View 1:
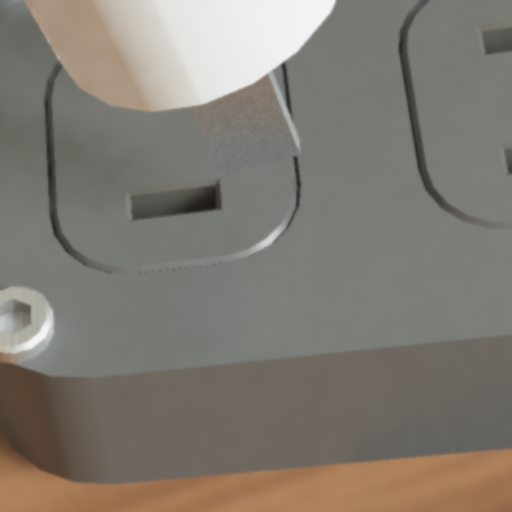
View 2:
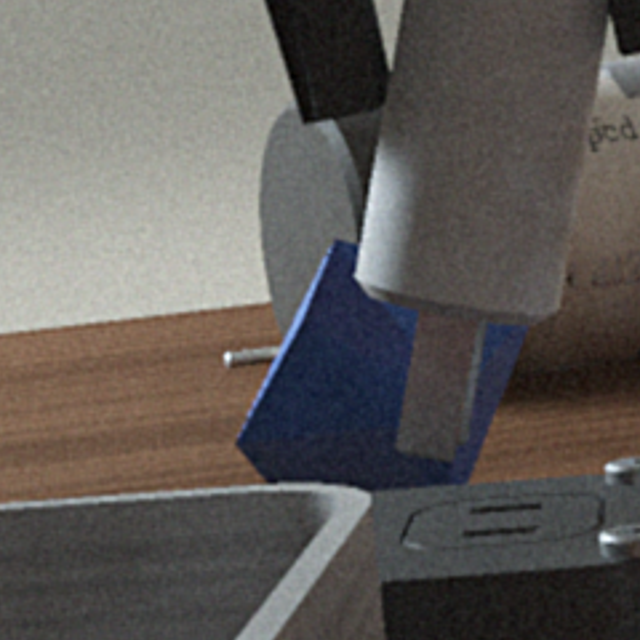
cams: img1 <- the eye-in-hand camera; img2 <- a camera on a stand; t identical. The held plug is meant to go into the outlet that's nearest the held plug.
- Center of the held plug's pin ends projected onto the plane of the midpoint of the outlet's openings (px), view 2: [438, 519]
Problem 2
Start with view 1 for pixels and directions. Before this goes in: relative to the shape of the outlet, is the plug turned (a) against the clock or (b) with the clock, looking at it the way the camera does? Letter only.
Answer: b
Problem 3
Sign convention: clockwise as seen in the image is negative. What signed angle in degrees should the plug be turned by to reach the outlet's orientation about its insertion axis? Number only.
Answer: 2
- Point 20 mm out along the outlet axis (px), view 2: [485, 336]
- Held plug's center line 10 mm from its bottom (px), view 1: [223, 15]
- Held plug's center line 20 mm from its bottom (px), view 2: [462, 269]
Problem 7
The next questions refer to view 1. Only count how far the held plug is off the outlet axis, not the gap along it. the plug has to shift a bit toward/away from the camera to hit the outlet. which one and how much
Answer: away, 2.6 mm
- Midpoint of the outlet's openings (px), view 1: [168, 140]
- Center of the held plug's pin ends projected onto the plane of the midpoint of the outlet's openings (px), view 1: [255, 157]
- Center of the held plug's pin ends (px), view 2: [431, 448]
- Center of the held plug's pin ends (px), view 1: [257, 95]
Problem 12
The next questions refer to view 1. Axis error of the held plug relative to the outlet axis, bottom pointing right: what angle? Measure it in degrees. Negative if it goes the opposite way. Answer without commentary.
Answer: 15
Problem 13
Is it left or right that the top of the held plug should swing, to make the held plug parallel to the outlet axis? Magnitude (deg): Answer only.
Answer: 15° right
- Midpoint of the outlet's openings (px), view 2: [504, 519]
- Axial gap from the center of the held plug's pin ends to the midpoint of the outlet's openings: 7.8 mm
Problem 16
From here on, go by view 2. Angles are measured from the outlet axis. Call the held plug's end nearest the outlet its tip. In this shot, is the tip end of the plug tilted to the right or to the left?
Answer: It's tilted to the left.
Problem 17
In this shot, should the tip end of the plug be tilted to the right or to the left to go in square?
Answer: It should be tilted to the right.
